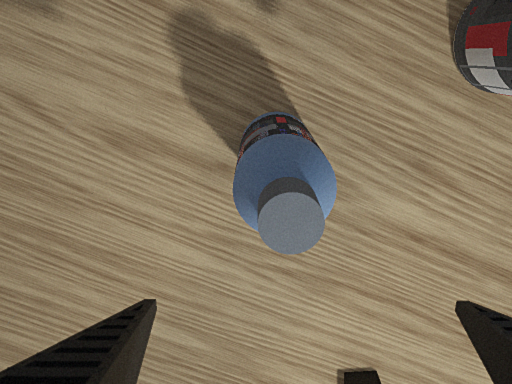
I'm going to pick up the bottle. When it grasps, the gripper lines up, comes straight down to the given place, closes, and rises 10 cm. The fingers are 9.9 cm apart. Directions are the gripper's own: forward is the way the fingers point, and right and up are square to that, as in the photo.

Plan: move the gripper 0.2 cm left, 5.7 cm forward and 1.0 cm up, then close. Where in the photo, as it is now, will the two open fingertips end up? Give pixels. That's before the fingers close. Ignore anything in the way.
(180, 213) and (397, 213)

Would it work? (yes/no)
yes
